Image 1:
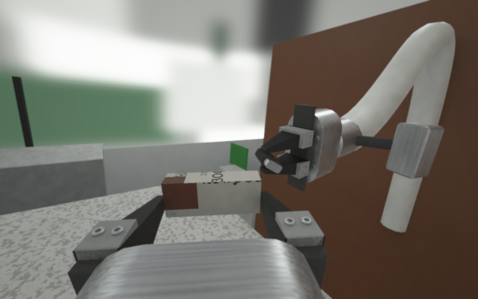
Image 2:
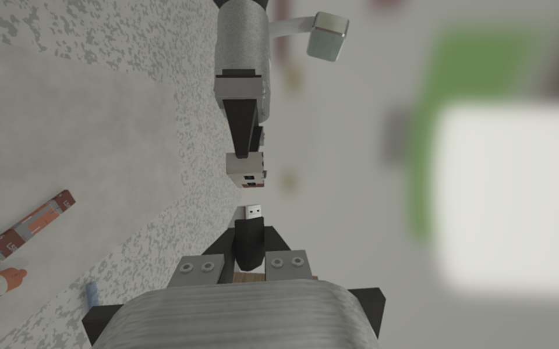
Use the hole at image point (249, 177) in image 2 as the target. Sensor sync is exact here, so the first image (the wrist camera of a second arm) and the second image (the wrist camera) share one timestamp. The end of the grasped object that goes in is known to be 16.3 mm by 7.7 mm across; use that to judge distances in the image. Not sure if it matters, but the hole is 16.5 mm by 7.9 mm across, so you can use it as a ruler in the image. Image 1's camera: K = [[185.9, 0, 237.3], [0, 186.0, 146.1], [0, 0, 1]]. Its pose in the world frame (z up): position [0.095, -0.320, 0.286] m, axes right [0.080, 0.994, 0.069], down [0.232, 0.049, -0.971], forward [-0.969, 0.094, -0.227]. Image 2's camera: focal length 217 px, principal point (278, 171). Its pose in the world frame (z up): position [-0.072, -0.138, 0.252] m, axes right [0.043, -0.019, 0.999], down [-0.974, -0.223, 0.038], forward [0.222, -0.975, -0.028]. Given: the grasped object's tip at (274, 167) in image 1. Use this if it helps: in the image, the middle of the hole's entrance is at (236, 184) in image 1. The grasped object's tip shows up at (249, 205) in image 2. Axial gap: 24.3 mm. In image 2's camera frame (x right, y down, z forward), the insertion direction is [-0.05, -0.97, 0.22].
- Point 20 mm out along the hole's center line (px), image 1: (235, 172)
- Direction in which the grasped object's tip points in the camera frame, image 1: [0.19, 0.33, -0.93]
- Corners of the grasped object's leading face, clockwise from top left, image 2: (235, 206), (251, 204), (261, 204), (246, 206)
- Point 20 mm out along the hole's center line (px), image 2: (249, 203)
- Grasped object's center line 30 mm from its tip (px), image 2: (251, 256)
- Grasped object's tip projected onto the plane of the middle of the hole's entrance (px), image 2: (248, 166)
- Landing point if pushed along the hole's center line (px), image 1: (282, 180)
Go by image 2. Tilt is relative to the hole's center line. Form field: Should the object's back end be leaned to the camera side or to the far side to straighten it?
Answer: The back end should be leaned 6° to the camera side.
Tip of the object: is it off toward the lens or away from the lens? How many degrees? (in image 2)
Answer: Toward the lens, 6°
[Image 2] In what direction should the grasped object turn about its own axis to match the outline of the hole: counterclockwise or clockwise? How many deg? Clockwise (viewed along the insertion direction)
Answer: Clockwise, 32°
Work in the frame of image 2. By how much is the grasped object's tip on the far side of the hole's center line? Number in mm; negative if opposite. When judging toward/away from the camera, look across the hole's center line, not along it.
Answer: -36
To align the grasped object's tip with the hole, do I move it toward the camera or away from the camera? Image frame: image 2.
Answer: Away
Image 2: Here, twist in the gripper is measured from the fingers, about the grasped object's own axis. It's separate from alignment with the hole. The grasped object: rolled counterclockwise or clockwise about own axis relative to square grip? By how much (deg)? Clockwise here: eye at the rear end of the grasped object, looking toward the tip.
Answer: Counterclockwise, 32°
